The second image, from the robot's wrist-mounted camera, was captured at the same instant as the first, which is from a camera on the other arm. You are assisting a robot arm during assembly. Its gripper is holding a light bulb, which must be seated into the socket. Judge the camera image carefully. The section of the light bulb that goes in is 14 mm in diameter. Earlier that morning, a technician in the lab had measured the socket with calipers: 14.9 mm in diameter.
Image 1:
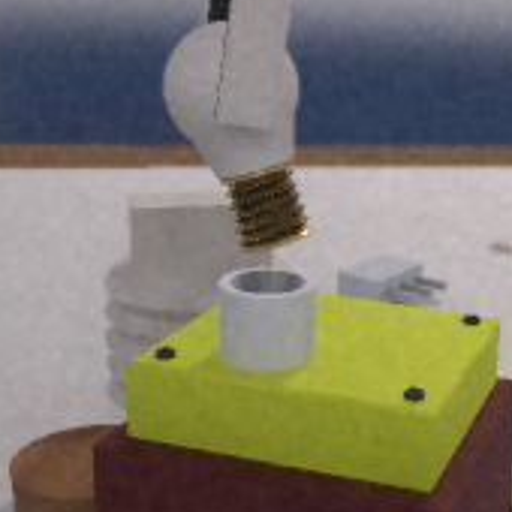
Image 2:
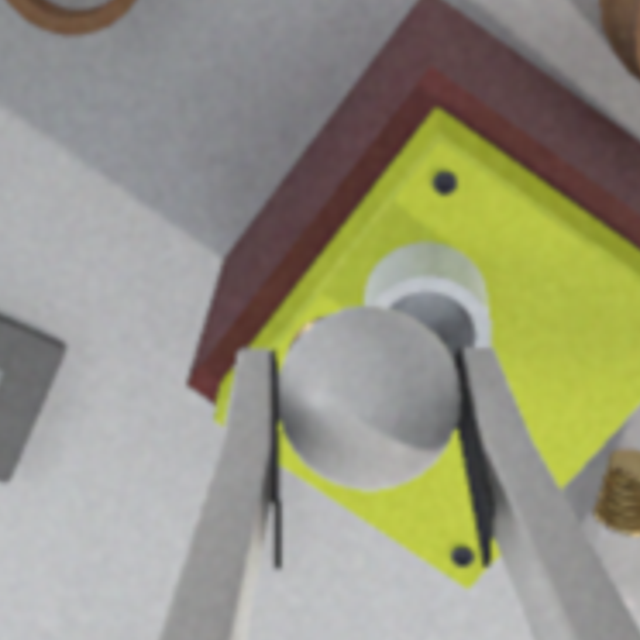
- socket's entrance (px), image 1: (268, 281)
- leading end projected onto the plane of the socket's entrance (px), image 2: (335, 327)
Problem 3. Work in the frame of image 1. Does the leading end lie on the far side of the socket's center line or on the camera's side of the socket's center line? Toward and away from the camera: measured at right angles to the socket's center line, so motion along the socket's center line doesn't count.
camera's side
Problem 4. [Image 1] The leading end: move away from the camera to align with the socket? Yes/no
yes
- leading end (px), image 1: (277, 242)
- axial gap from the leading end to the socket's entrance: 12.2 mm
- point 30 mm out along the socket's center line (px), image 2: (428, 424)
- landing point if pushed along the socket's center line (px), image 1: (276, 305)
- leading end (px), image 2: (331, 360)
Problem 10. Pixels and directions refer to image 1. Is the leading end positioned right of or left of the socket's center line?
right
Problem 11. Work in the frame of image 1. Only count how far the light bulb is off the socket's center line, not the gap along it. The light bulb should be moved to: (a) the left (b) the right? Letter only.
a
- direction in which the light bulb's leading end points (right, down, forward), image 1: [0.25, 0.95, 0.17]
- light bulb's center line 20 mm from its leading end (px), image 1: (246, 136)
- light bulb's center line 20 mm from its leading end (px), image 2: (355, 384)
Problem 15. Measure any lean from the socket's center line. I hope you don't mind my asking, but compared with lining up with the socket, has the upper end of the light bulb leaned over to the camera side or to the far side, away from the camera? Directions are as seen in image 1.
Far side
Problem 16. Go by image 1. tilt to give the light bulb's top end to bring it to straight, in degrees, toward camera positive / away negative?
+8.9°
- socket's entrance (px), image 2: (426, 336)
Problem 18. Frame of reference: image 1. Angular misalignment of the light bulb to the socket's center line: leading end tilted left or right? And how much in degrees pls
16.5° right
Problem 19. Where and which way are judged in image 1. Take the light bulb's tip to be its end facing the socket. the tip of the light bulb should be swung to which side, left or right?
left
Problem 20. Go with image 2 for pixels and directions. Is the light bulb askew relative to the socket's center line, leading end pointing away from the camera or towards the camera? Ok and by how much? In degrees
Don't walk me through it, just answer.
15.0° away
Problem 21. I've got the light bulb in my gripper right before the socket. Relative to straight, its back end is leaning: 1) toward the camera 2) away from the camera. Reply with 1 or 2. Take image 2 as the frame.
1
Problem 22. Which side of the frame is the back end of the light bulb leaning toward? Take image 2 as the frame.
Right
